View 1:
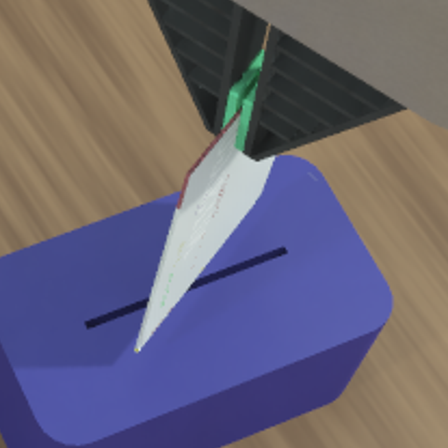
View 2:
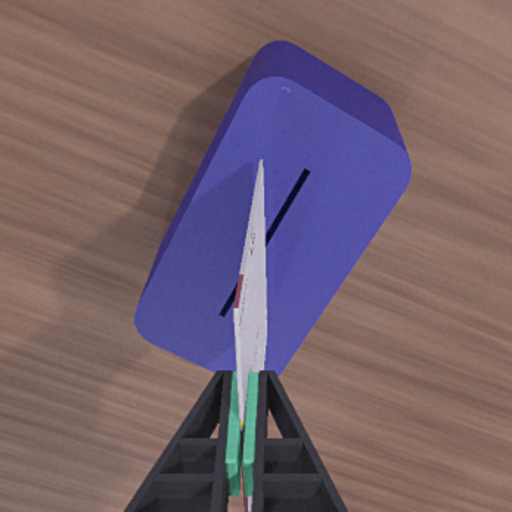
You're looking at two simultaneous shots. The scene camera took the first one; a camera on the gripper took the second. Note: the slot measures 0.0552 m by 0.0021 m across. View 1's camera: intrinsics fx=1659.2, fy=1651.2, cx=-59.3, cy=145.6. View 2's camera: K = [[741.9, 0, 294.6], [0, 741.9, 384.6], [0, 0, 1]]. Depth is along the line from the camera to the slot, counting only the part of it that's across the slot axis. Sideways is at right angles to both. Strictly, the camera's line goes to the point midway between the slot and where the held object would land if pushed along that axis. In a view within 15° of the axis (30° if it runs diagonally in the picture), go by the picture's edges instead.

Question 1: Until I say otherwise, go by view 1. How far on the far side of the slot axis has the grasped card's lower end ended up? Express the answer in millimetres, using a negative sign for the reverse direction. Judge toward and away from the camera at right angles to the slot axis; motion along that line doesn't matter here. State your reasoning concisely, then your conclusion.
View 1: tip at (198, 272), slot at (187, 287)
View 2: tip at (263, 251), slot at (261, 247)
Let g be the gap along the axis, d the offset away from view 1's camera, and s the offset to the right in view 1
s ≈ 1.4 mm
In view 1 it looks 4.4 mm out along the axis: 0.44 g + 0.9 d = 4.4
In view 2 it looks 1.1 mm out along the axis: 0.42 g - 0.83 d - 0.37 s = 1.1
Solving: g = 6.9 mm, d = 1.5 mm
Final answer: +1.5

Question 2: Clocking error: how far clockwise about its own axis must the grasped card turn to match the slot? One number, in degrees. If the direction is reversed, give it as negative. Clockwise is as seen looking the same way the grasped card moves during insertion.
+30

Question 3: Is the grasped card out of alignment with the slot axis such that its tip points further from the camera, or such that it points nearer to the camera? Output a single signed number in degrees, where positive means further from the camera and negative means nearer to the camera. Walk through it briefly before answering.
If it were straight, the grasped card would be seen about 27° from end-on
It's seen about 28° from end-on
Its rear end leans 28 - 27 = 1° further from the camera, so its tip points nearer to the camera
Final answer: -1
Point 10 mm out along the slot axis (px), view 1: (193, 270)
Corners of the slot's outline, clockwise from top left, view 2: (304, 168), (310, 172), (224, 317), (218, 314)
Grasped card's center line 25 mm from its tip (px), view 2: (259, 290)
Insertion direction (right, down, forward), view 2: [0.01, -0.57, 0.82]
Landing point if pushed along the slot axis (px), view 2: (264, 241)
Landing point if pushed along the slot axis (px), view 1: (194, 283)

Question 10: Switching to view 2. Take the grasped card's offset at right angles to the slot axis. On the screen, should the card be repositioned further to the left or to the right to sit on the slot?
It should be repositioned further to the left.

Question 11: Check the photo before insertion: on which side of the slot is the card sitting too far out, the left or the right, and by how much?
The right, 0.7 mm
